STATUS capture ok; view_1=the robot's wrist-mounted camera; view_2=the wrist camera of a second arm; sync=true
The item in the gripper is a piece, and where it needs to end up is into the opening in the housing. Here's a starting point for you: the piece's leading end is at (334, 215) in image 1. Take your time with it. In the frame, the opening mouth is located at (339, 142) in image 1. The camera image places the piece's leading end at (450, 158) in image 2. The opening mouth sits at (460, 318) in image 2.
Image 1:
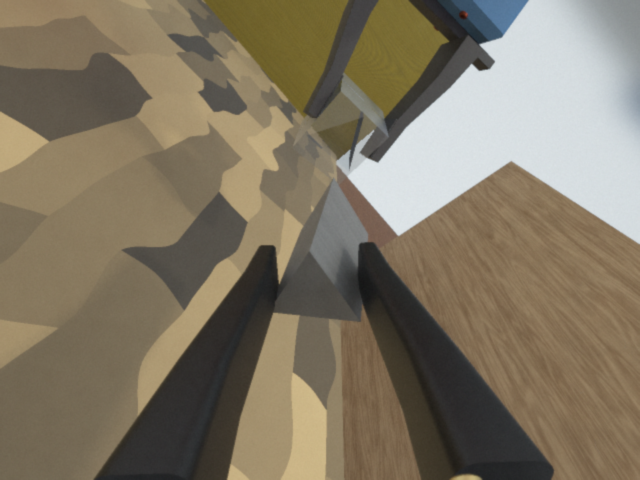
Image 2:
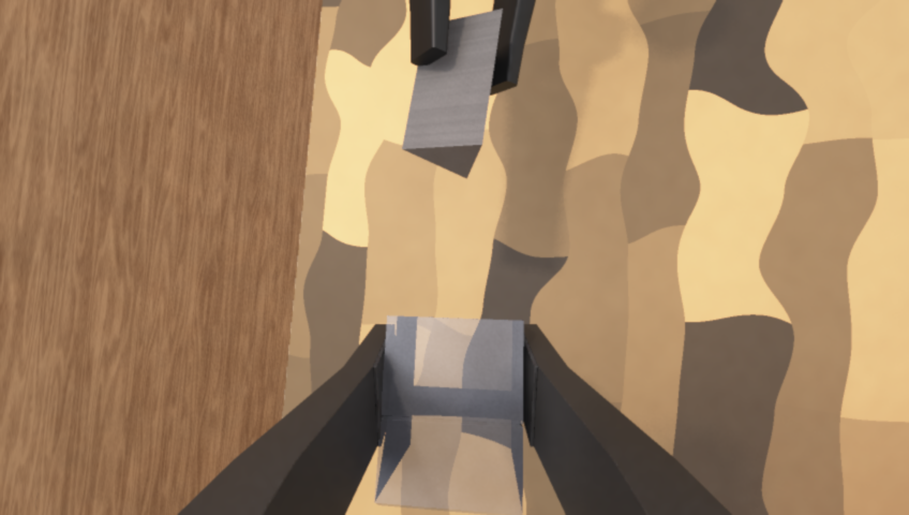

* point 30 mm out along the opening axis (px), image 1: (337, 165)
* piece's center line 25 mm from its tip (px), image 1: (325, 245)
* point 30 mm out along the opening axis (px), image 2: (463, 231)
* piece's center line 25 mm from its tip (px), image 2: (459, 100)
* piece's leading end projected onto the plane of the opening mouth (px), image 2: (443, 317)
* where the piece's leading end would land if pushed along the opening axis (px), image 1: (338, 159)

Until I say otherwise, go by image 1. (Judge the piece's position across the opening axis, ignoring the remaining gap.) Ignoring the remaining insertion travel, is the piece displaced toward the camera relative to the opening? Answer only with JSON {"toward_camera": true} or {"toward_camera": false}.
{"toward_camera": false}

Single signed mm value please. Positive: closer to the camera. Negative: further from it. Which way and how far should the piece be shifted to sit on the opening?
10.4

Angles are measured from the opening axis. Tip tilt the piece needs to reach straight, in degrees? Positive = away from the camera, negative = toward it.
-4°

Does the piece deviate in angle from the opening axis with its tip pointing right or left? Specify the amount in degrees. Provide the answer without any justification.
5° right

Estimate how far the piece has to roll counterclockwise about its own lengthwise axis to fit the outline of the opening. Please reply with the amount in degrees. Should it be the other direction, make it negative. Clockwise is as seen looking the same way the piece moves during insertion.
-43

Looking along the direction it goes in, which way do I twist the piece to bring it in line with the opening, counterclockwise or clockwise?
Twist it 43° clockwise.
